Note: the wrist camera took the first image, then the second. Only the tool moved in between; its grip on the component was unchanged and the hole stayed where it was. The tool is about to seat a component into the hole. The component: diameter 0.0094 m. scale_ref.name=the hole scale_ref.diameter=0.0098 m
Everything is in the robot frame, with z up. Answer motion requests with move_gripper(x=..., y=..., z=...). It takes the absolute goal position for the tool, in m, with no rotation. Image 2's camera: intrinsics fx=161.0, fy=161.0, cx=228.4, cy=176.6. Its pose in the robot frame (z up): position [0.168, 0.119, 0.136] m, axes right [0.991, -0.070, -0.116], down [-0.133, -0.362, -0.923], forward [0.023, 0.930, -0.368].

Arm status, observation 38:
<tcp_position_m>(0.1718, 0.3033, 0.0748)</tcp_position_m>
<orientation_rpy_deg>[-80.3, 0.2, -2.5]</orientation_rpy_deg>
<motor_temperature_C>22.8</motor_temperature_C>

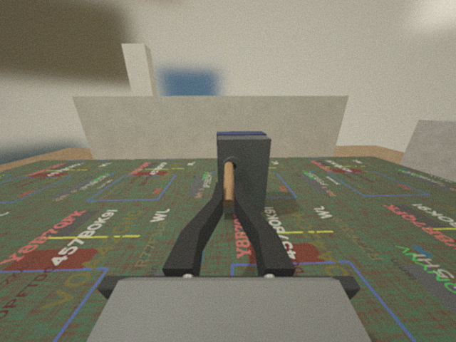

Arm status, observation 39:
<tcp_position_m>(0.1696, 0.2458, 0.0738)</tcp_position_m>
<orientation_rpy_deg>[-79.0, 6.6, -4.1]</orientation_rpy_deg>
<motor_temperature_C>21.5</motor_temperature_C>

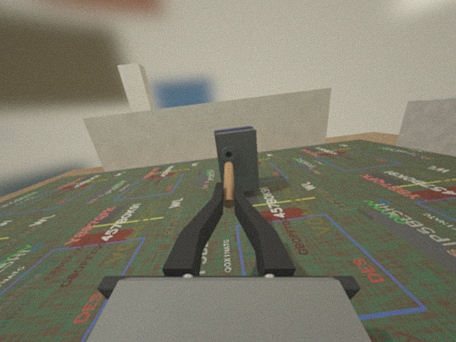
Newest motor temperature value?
21.5 C
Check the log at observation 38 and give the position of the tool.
(0.1718, 0.3033, 0.0748)
